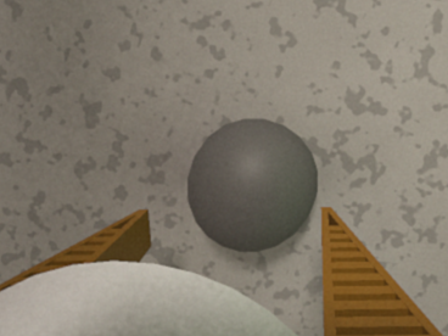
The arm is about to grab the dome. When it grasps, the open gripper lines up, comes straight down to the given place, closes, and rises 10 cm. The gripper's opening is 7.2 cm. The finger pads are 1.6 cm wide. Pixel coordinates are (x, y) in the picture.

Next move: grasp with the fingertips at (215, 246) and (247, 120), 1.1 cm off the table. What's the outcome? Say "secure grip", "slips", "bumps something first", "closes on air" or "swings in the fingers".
secure grip
